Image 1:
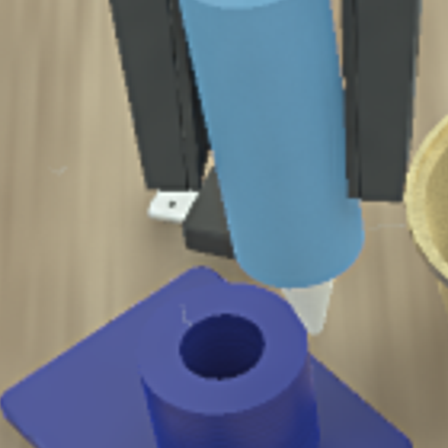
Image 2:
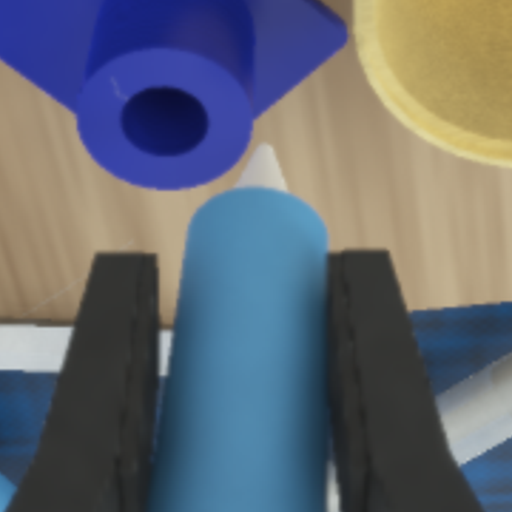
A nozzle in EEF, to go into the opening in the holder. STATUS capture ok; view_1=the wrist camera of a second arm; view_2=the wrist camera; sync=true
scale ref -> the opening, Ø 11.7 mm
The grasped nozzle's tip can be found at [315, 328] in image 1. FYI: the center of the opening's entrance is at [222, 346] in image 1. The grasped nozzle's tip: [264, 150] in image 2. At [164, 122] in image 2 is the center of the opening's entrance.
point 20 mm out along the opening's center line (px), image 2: [151, 227]
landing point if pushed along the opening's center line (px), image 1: [318, 352]
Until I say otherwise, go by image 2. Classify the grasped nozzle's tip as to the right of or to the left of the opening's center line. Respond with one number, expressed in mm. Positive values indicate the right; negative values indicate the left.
13
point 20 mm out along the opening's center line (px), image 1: [203, 245]
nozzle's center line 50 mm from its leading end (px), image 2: [238, 488]
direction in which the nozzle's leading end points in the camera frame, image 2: [0.06, -0.48, 0.88]
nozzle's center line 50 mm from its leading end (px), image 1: [262, 38]
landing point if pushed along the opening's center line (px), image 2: [264, 125]
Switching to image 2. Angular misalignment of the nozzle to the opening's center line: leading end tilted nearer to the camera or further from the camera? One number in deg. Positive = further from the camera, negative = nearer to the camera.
0
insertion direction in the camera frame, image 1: [0.04, 0.57, 0.82]
